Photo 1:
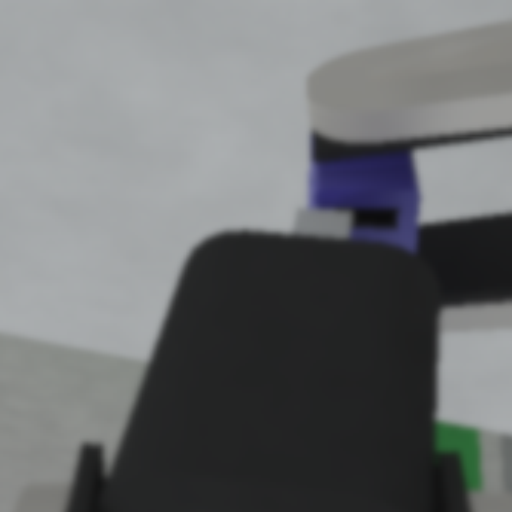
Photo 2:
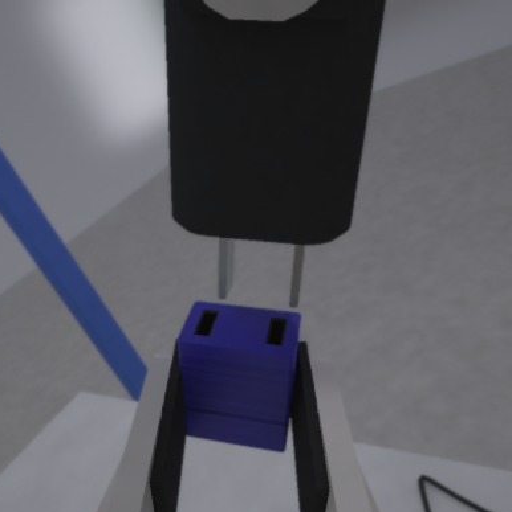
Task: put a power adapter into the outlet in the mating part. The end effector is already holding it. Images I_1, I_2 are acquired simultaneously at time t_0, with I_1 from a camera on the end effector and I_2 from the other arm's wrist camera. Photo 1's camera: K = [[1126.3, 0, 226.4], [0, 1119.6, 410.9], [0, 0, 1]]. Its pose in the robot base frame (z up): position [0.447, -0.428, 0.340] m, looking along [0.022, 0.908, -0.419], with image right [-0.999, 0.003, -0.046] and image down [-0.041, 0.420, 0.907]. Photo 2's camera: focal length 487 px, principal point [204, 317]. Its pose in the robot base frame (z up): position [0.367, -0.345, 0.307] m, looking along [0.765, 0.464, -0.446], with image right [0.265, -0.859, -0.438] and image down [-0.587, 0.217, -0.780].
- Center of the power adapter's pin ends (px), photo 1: [321, 260]
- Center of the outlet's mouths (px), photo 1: [362, 263]
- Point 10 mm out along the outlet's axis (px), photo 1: [366, 309]
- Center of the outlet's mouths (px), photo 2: [241, 326]
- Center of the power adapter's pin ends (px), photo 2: [259, 296]
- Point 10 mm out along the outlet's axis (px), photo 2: [241, 279]
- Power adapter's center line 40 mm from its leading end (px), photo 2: [275, 45]
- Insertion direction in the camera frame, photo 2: [0.03, 0.80, 0.60]
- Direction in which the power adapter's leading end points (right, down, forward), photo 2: [0.00, 0.86, 0.51]
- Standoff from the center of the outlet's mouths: 3.4 mm
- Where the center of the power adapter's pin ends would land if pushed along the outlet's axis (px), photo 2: [259, 311]
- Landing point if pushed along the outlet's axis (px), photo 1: [320, 245]

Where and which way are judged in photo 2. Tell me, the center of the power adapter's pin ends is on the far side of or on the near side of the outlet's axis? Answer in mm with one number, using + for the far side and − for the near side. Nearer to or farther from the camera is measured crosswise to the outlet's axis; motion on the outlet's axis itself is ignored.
4.8

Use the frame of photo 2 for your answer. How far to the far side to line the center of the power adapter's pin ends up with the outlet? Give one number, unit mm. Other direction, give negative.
-4.8

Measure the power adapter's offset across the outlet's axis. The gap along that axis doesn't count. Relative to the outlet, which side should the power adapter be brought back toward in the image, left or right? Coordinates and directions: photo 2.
Left

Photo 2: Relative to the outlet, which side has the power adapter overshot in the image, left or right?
Right

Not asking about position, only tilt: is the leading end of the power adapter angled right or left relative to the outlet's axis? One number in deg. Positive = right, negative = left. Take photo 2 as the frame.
-1

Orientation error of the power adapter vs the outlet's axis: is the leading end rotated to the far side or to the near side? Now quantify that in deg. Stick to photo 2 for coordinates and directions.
Near side, 7 degrees

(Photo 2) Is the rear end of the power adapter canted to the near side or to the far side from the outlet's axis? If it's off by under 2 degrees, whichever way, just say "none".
Far side

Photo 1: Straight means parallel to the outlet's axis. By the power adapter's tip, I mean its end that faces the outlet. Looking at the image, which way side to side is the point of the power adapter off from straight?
Right

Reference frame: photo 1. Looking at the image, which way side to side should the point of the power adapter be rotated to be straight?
Left

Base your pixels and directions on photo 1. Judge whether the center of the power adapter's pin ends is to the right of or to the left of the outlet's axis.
Left

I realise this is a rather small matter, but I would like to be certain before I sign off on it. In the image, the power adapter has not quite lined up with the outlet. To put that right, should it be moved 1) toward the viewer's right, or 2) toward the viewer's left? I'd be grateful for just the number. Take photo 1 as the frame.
1
